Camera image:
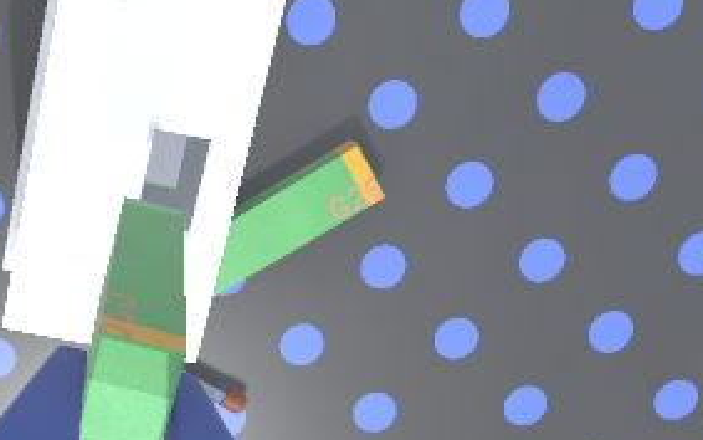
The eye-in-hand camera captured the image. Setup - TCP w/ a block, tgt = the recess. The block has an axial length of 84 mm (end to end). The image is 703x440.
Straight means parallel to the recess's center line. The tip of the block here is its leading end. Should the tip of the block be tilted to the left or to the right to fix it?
The tip should be tilted to the left.
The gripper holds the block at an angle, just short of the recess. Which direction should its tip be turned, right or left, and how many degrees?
Left, 4 degrees
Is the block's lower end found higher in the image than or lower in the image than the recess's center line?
Lower
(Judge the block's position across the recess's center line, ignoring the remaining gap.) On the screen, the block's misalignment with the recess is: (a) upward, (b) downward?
(b) downward
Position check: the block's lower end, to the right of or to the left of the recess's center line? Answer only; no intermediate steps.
Left
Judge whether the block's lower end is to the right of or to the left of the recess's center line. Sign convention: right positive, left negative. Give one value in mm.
-8.3
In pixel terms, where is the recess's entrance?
[172, 182]
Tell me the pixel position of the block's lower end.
[140, 251]
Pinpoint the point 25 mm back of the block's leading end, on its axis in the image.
[137, 287]
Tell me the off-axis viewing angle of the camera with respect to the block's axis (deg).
15 degrees
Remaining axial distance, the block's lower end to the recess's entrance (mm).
Hard to tell when looking along the axis: roughly 20 to 47 mm. A side view would settle it.
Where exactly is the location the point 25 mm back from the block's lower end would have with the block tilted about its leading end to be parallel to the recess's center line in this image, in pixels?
[145, 287]
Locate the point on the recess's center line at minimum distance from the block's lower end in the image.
[181, 212]
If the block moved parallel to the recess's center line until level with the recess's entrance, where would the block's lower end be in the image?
[136, 218]
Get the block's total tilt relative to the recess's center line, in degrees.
4 degrees
